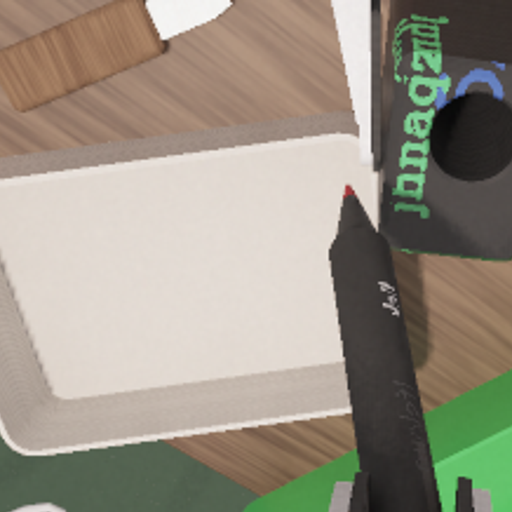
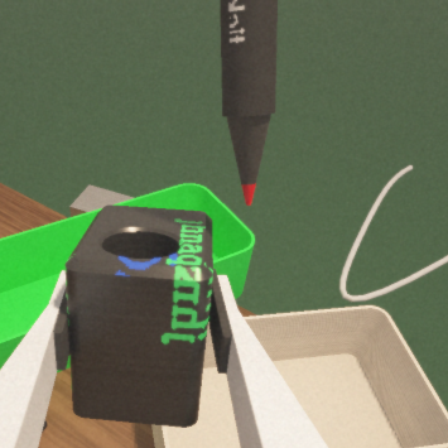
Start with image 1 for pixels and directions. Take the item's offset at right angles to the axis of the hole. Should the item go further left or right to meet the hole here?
right

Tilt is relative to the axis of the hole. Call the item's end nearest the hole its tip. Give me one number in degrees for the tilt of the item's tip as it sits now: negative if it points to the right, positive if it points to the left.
+6°

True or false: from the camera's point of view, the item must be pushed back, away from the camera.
False

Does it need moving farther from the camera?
No.

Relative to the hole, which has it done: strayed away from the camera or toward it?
away

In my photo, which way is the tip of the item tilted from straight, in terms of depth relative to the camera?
Toward the camera

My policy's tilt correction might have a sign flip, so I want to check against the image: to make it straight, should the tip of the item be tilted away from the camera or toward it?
The tip should be tilted away from the camera.
